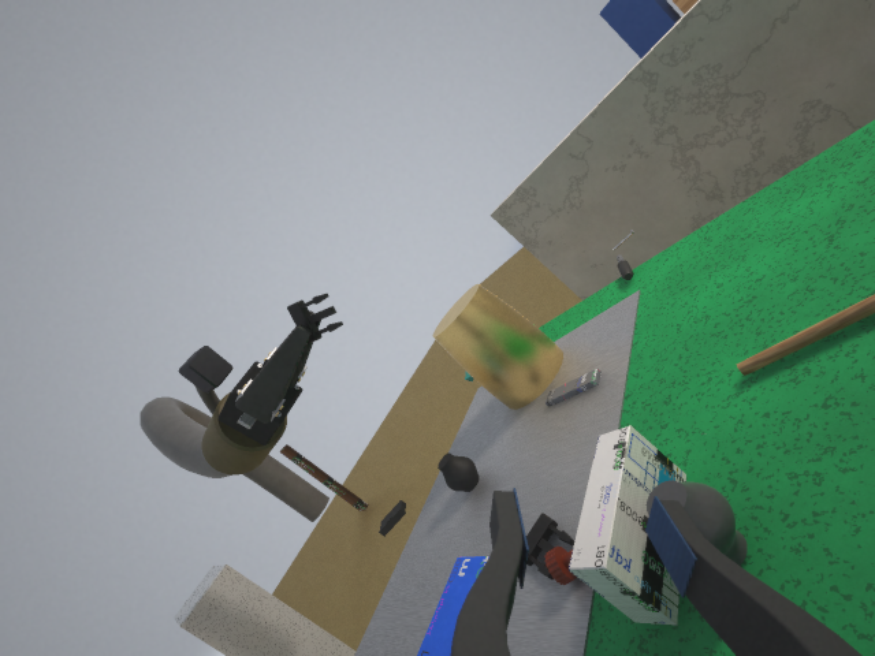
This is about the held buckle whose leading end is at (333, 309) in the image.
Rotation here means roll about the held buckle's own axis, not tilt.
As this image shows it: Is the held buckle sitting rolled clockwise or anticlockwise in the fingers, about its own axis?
clockwise

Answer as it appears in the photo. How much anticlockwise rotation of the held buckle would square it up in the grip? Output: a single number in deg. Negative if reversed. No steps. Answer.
20

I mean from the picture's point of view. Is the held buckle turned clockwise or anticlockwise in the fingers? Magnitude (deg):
20 deg clockwise
